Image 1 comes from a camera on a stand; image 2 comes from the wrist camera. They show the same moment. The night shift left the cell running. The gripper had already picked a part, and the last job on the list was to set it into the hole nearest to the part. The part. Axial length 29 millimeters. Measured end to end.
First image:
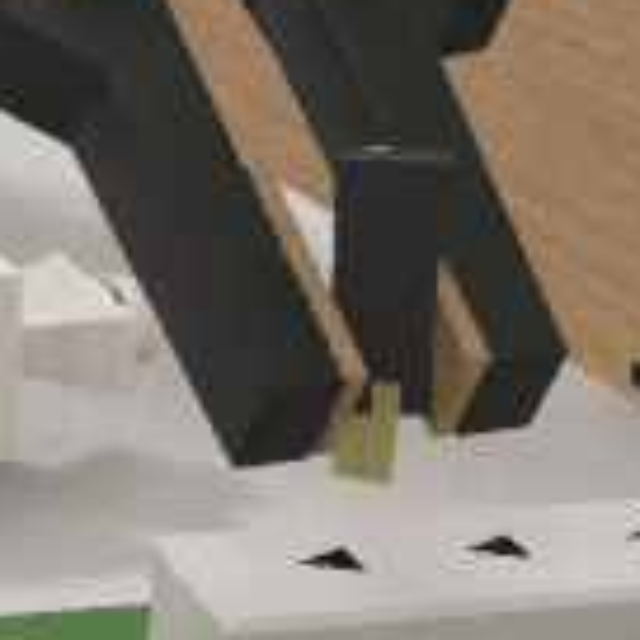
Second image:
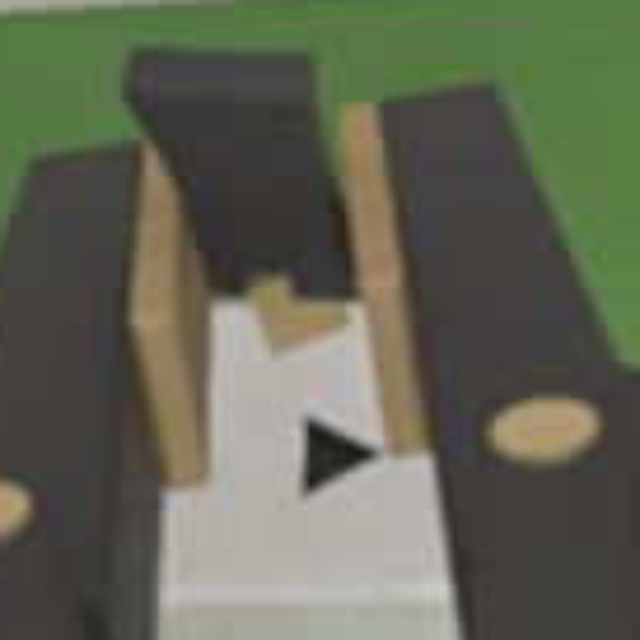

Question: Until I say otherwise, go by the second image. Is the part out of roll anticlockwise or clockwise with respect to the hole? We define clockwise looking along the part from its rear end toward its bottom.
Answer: Clockwise

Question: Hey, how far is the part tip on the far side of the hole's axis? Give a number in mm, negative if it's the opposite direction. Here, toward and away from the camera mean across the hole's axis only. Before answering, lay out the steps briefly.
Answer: The second image: bottom at (304, 323), hole at (330, 455)
The first image: bottom at (366, 475), hole at (335, 560)
Let g be the gap along the axis, d the offset away from the second image's camera, and s the offset to the right in the second image
s ≈ 0.8 mm
In the second image it looks 8.9 mm out along the axis: 0.43 g + 0.9 d - 0.01 s = 8.9
In the first image it looks 7.8 mm out along the axis: 0.93 g - 0.29 d - 0.22 s = 7.8
Solving: g = 10.2 mm, d = 5.0 mm
Answer: 5.0
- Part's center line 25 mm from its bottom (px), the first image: (391, 205)
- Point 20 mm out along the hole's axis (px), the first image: (347, 353)
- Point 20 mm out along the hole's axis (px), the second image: (290, 319)
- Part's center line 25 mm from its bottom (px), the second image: (231, 116)
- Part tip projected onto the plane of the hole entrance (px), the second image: (323, 390)
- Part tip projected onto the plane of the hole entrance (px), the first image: (360, 579)
